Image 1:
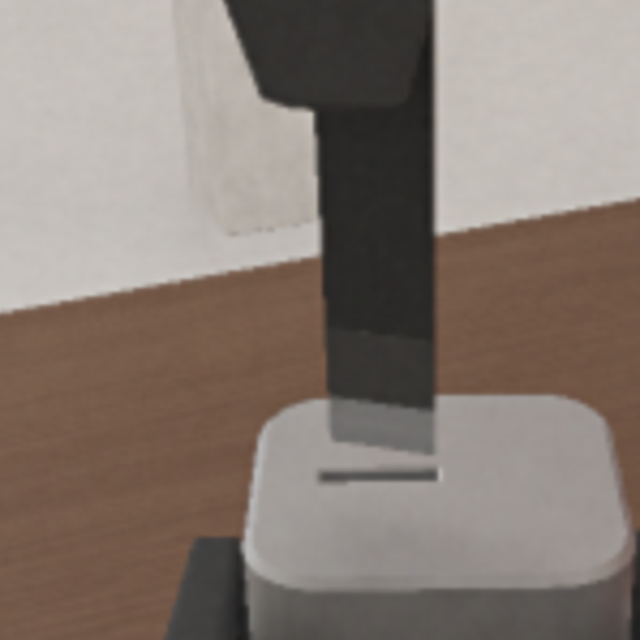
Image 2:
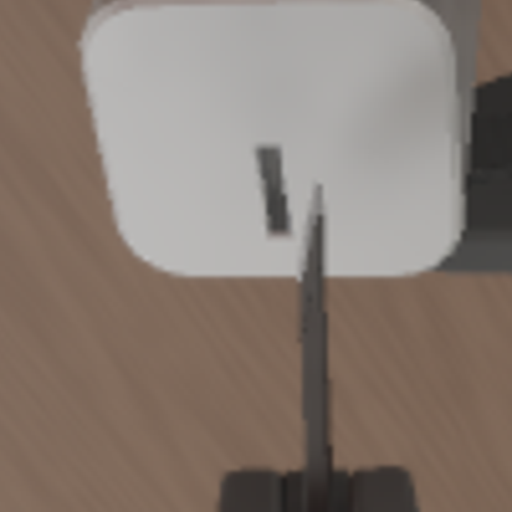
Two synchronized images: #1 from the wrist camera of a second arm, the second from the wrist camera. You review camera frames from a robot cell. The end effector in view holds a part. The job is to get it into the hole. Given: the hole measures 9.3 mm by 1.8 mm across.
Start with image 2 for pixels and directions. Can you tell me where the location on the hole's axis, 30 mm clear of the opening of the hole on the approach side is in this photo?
[226, 453]

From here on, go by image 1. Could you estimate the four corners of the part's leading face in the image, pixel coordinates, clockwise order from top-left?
[332, 435], [436, 450], [434, 455], [330, 440]

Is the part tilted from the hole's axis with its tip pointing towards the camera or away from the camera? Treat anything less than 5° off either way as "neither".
Away

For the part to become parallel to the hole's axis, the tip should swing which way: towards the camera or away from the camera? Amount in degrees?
Towards, 7°

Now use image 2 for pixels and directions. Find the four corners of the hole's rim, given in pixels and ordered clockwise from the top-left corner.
[257, 147], [278, 147], [290, 234], [269, 234]

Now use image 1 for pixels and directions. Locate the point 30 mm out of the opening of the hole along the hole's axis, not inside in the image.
[368, 94]

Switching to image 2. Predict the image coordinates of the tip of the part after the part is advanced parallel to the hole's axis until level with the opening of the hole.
[315, 187]

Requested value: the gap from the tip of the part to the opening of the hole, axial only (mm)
4.5 mm

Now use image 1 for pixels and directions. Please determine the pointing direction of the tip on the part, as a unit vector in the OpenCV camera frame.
[0.02, 0.76, 0.65]

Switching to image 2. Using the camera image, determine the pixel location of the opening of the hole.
[273, 192]

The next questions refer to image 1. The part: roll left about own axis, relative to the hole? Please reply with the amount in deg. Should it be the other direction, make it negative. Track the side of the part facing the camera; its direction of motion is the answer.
16

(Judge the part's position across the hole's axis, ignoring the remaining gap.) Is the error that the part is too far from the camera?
No

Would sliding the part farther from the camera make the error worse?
No

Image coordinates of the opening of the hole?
[379, 474]

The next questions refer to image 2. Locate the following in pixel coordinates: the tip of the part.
[310, 222]

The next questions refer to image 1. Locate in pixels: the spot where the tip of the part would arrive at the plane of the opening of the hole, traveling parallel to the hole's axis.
[384, 496]

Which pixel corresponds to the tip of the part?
[383, 445]

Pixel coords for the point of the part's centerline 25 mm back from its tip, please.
[374, 135]

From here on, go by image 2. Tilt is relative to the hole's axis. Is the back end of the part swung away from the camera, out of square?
No
